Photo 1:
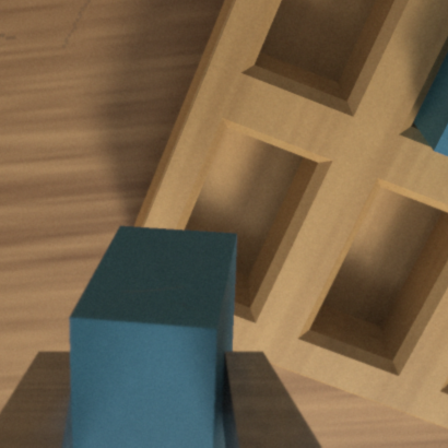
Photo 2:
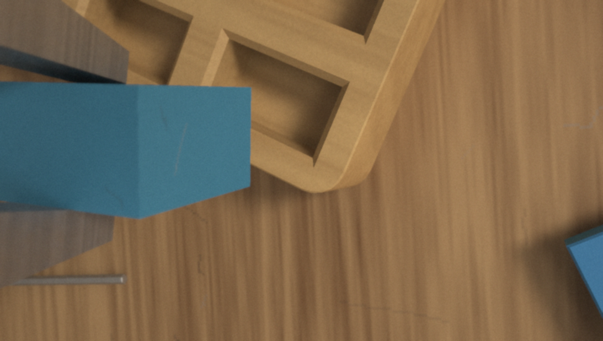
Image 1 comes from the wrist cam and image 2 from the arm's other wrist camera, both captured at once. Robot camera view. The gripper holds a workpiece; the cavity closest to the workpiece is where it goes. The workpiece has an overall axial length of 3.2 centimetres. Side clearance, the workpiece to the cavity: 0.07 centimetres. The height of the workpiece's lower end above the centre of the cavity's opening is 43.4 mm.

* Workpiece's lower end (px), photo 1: (176, 327)
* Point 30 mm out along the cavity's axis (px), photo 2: (208, 83)
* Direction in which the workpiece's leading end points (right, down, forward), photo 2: [0.39, -0.12, 0.91]
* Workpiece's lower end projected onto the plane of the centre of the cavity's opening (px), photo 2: (266, 137)
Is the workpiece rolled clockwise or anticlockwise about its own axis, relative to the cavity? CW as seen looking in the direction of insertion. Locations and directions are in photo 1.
Anticlockwise
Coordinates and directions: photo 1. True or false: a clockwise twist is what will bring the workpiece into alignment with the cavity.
True
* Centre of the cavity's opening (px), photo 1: (239, 224)
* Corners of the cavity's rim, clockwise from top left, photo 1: (227, 130), (319, 165), (250, 312), (163, 280)
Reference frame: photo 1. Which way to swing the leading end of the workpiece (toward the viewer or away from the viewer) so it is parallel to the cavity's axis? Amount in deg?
Toward, 2°
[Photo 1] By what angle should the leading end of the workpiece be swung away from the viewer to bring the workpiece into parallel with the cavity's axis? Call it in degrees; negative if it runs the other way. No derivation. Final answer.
-2
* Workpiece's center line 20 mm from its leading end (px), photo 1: (156, 392)
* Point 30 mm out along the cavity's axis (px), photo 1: (242, 289)
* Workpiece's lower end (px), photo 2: (173, 132)
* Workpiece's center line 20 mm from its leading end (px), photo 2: (103, 139)
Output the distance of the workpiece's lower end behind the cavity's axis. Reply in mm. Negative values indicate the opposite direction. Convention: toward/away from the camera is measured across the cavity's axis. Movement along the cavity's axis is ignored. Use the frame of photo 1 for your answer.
0.5
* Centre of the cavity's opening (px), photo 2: (266, 96)
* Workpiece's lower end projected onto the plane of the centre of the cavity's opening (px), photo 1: (186, 225)
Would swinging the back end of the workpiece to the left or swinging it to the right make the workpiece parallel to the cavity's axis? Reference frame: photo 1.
Right
